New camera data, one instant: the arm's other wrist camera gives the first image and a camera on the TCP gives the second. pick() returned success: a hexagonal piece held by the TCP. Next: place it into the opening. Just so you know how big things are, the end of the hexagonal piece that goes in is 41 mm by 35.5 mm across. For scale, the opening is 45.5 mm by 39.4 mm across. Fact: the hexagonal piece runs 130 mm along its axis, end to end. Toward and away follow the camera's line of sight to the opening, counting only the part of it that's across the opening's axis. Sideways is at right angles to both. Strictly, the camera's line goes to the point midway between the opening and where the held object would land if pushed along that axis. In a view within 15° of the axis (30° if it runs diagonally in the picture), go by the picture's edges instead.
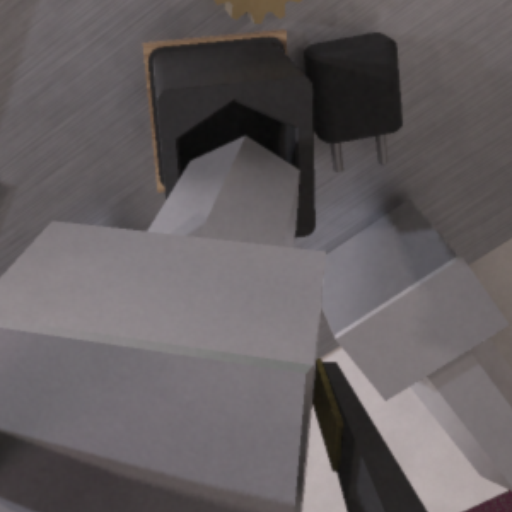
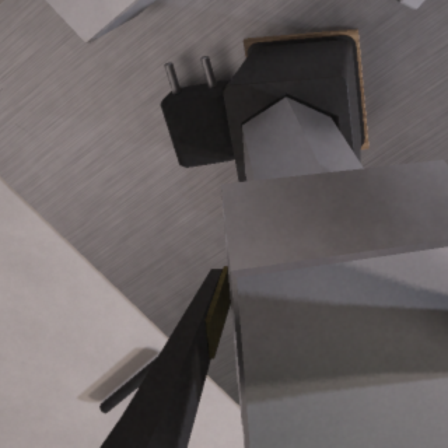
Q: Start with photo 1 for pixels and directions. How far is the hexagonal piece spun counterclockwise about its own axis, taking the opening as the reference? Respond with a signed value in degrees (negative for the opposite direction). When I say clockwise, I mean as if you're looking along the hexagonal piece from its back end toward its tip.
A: -5

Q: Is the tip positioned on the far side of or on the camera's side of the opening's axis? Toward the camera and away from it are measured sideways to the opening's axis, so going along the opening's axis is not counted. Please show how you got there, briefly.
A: Photo 1: tip at (243, 193), opening at (238, 166)
Photo 2: tip at (287, 144), opening at (292, 145)
Let g be the gap along the axis, d the offset away from photo 1's camera, and s the offset to the right in photo 1
s ≈ -1.5 mm
In photo 1 it looks 9.0 mm out along the axis: 0.36 g + 0.93 d + 0.01 s = 9.0
In photo 2 it looks 0.0 mm out along the axis: 0.42 g - 0.72 d + 0.56 s = 0.0
Solving: g = 11.2 mm, d = 5.4 mm
So: Far side

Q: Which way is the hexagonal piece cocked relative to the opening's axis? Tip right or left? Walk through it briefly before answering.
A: Tip at (243, 193)
50 mm back along its center line: (216, 264)
If it were straight, that would be at (268, 263)
The difference has a component of 49.7 px left
At about 3.74 px/mm, that's 49.7 / 3.74 = 13.3 mm
Its back end leans asin(13.3 / 50) = 15° that way, so its tip points right
So: Right
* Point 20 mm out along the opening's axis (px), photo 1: (246, 187)
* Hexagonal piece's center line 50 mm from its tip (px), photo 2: (310, 199)
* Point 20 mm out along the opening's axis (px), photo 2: (286, 166)
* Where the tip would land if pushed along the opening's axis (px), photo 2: (291, 133)
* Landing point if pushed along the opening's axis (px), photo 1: (239, 181)
